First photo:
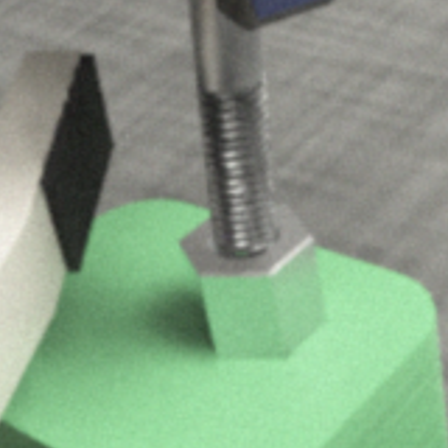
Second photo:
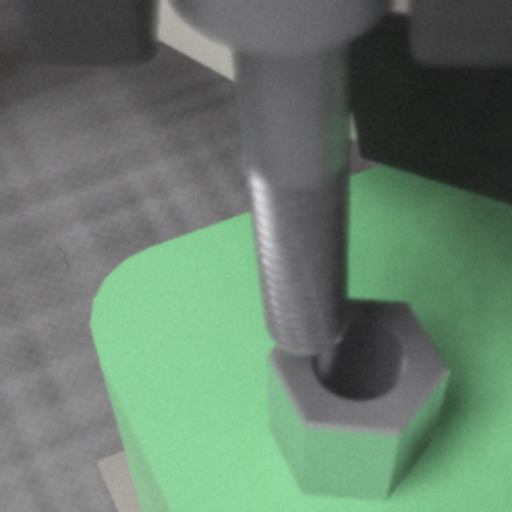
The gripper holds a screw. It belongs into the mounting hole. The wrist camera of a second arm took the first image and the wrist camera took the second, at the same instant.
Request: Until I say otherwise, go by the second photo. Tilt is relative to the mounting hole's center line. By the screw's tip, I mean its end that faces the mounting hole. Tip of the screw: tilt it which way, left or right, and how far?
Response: 3° to the left

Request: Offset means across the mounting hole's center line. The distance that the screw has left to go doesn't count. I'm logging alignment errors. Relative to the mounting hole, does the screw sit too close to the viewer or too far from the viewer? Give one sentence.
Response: It sits too far from the viewer.

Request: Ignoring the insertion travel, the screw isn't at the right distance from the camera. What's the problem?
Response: It's too far from the camera.

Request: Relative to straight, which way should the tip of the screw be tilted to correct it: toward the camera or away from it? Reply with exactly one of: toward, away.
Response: toward

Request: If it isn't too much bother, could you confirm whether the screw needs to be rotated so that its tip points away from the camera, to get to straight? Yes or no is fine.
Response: No

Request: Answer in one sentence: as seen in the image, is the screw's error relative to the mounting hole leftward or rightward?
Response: Its error is leftward.
